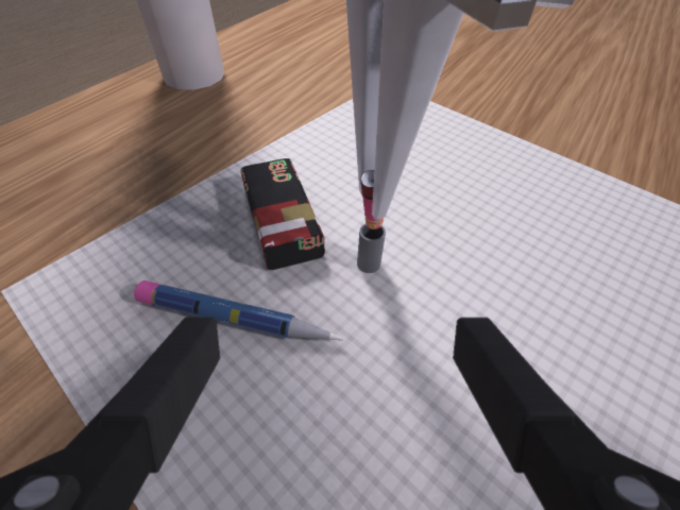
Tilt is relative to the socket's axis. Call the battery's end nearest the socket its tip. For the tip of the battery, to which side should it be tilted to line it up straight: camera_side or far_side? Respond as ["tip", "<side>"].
["tip", "camera_side"]
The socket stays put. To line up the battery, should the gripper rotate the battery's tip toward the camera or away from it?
Rotate the tip 18.1° toward the camera.
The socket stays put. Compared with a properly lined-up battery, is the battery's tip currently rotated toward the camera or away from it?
The tip is rotated 18.1° away from the camera.
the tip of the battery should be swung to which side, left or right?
left
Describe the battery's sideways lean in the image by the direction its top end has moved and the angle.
Left, 5.2°
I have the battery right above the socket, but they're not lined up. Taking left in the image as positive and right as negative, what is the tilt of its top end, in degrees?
5.2°
